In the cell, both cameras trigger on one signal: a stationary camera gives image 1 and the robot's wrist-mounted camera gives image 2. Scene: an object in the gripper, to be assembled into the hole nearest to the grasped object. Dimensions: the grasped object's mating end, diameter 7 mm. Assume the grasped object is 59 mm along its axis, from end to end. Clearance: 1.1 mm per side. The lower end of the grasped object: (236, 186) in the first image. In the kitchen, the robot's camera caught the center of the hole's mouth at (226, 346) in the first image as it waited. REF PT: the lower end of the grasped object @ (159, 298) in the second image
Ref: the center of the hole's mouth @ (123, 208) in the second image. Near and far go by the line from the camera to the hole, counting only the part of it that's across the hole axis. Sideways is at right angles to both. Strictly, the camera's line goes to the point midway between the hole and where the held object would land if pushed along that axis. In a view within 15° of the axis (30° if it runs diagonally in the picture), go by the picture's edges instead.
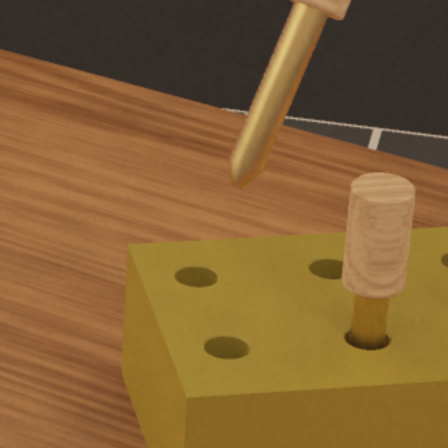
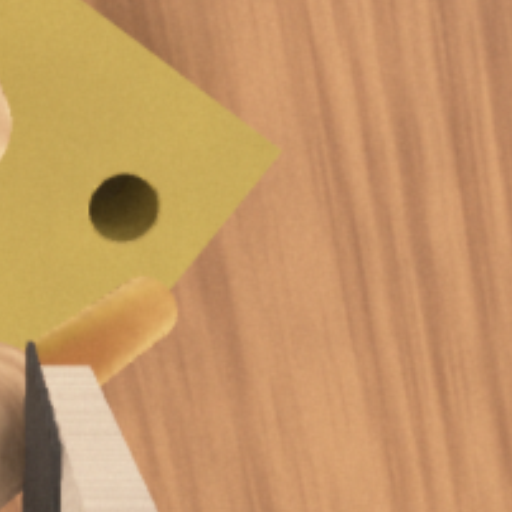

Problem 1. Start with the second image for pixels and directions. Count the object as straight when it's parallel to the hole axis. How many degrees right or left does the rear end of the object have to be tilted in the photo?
26° right.

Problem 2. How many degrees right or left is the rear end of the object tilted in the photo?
26° left.

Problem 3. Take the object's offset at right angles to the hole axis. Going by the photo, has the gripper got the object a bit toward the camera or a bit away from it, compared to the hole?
A bit away from the camera, 0.6 mm.

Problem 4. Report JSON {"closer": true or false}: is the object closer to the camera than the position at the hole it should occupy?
{"closer": false}
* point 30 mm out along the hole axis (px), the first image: (236, 212)
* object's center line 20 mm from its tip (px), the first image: (277, 89)
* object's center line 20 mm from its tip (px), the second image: (82, 353)
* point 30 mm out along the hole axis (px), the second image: (164, 272)
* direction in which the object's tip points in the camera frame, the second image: [0.51, -0.27, 0.81]
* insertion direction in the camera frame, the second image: [0.00, -0.31, 0.95]
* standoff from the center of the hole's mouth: 34.7 mm
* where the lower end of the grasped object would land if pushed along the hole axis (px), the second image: (114, 219)
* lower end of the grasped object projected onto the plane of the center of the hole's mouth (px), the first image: (225, 341)

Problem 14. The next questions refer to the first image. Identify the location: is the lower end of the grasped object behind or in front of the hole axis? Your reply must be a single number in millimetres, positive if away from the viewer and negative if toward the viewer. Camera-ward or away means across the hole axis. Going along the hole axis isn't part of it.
1.8

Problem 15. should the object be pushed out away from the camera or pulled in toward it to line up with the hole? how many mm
pulled in toward the camera, 1.8 mm

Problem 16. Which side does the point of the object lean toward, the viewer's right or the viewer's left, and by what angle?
The viewer's left, 19°

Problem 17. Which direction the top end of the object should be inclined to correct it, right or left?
It should be inclined to the left.
